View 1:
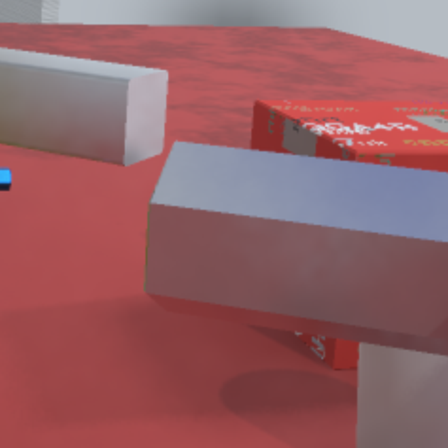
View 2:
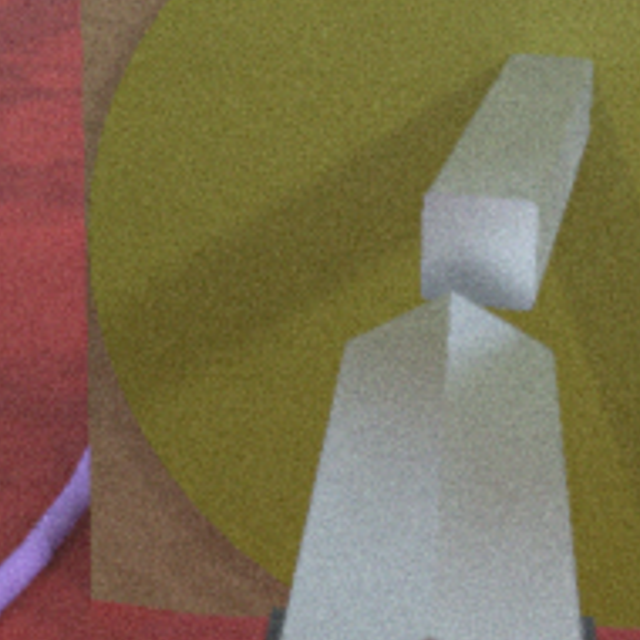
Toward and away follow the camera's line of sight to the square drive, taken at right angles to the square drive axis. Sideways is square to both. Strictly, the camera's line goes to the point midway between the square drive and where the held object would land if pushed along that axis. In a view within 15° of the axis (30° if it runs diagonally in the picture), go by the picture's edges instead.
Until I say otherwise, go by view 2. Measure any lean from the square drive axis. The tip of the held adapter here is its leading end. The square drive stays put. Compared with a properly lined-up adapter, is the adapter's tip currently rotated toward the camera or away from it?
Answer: The tip is rotated 4° away from the camera.
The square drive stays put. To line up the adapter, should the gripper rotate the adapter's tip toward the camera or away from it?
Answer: Rotate the tip 4° toward the camera.
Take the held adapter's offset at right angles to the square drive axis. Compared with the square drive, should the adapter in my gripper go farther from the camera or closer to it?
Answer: It should go closer to the camera.
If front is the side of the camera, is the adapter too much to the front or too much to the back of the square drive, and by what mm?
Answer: Too much to the back, 11.2 mm.
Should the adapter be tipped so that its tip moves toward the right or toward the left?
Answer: Its tip should move toward the right.
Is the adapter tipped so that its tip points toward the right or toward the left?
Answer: Its tip points toward the left.
